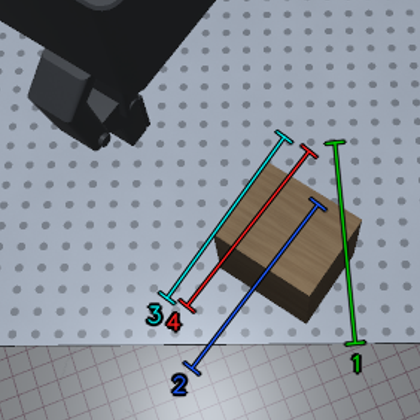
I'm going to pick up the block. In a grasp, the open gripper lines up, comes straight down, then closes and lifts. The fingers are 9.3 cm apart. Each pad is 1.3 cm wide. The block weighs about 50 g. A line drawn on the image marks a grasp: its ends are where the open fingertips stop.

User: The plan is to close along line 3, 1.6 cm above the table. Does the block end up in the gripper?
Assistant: No
